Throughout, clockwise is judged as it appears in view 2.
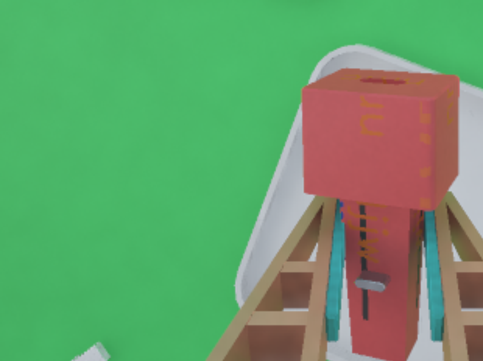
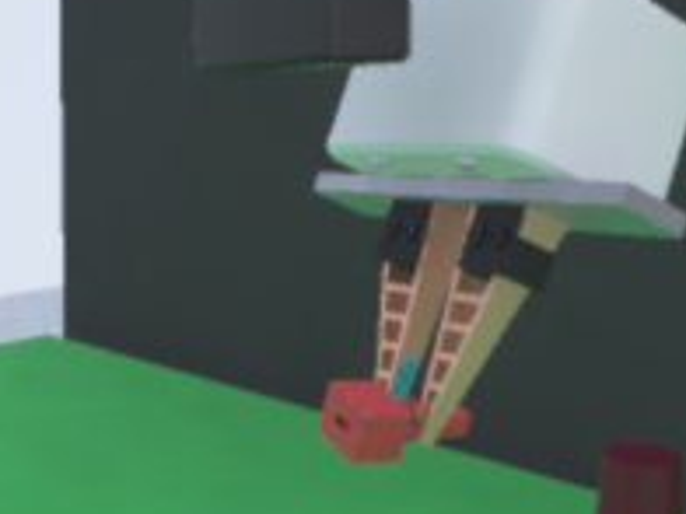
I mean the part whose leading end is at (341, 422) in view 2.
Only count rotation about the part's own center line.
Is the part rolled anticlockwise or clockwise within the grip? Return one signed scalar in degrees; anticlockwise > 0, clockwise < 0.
-20
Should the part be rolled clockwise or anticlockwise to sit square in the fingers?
anticlockwise
